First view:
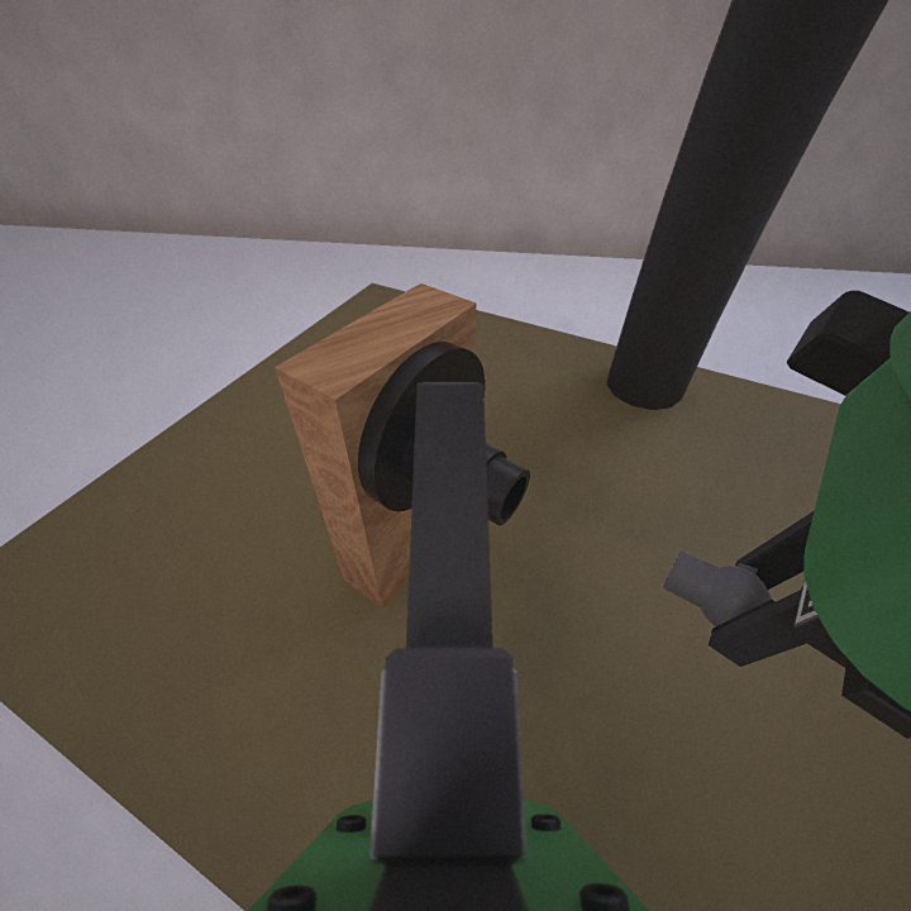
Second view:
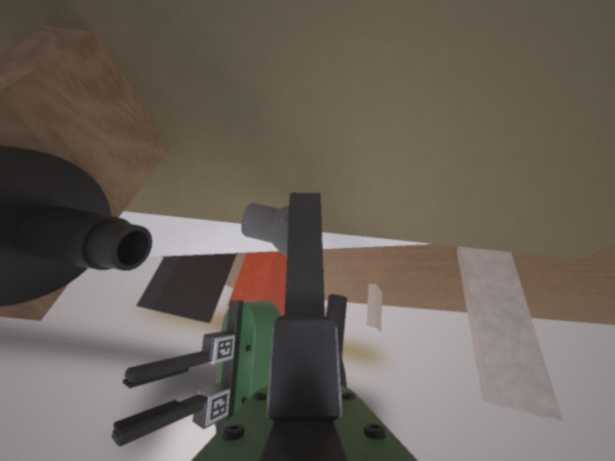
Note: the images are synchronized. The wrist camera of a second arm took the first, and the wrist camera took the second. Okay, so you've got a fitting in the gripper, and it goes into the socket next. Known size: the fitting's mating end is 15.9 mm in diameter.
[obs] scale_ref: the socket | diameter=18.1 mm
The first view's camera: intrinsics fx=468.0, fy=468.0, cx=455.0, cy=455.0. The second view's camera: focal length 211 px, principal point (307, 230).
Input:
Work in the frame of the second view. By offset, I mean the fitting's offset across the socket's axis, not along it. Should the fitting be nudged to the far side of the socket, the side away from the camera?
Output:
Yes
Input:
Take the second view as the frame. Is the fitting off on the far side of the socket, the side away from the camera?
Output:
No
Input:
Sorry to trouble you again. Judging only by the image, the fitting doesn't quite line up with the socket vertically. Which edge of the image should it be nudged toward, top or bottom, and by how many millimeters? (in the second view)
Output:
Bottom, 23.8 mm
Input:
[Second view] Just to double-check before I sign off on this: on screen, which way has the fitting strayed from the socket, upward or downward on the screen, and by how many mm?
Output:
Upward, 23.8 mm
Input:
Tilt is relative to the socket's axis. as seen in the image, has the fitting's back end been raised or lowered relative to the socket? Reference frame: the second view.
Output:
it's been lowered.
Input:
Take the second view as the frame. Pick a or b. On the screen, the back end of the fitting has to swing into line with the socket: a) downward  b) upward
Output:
b
